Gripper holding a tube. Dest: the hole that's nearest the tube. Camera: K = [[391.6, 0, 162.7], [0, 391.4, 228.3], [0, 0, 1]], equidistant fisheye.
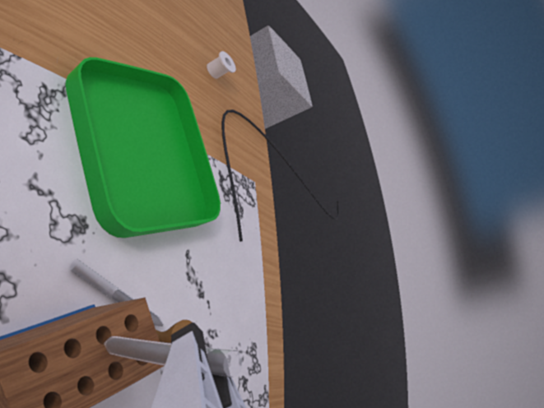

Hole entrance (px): (103, 335)
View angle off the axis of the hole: 35.1°
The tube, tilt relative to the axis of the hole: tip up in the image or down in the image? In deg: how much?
6.6° up
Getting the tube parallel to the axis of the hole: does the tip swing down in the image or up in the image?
Down
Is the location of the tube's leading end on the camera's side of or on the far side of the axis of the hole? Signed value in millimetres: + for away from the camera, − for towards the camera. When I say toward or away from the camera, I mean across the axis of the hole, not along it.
+0.8
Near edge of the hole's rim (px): (95, 335)
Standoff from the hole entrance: 0.3 mm
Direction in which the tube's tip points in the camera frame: [-0.59, 0.16, 0.79]
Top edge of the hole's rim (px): (102, 325)
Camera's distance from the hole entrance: 19.6 cm
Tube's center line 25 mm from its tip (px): (133, 348)
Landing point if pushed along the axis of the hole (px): (105, 343)
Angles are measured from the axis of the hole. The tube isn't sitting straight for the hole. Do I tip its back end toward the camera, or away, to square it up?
Away
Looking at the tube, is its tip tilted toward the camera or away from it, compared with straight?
away
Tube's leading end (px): (106, 343)
